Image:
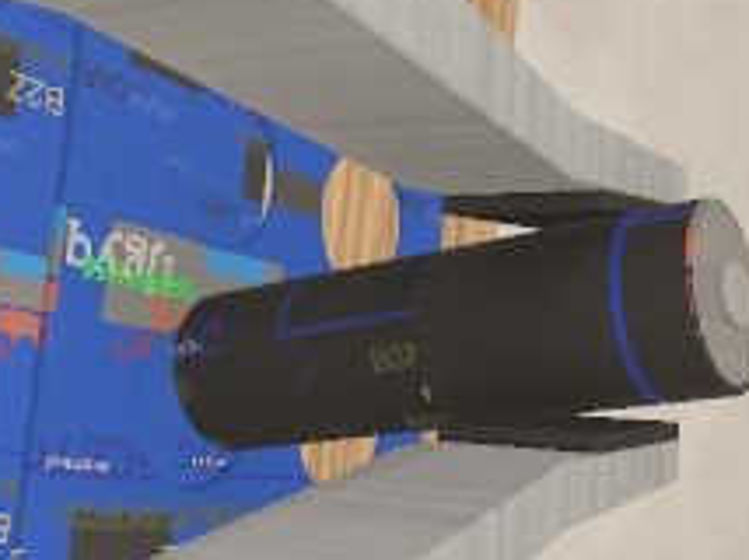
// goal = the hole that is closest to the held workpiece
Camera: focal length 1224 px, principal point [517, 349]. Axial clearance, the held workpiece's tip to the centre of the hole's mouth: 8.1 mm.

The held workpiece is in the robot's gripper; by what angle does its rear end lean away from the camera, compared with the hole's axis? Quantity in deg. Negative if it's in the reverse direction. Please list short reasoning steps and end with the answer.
If it were straight, the held workpiece would be seen about 47° from end-on
It's seen about 47° from end-on
Its rear end leans 47 - 47 = 0°
=> 0

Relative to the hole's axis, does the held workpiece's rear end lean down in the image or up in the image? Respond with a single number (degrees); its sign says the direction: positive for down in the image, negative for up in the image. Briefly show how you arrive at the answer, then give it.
Tip at [229, 372]
50 mm back along its center line: [560, 321]
If it were straight, that would be at [565, 391]
The difference has a component of 68.9 px up in the image
At about 8.91 px/mm, that's 68.9 / 8.91 = 7.7 mm
Its rear end leans asin(7.7 / 50) = 9° that way, so its tip points down in the image
=> -9

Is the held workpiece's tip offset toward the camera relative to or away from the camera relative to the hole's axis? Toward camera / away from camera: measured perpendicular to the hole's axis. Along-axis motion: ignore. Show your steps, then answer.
Tip at [229, 372], hole at [200, 405]
Gap along the axis ≈ 8.1 mm
Pushed straight in, it lands at [184, 369]
Its miss has a component of 18.5 px toward the camera
Scale that way ≈ 5.28 px/mm
Offset = 18.5 / 5.28 = 3.5 mm
=> toward
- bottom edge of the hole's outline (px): [194, 488]
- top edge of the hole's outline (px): [207, 323]
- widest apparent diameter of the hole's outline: 165 px
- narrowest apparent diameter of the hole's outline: 117 px
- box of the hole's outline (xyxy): [137, 323, 256, 487]
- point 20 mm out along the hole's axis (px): [314, 414]
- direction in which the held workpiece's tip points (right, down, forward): [-0.86, 0.12, 0.50]
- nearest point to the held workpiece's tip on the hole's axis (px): [245, 409]
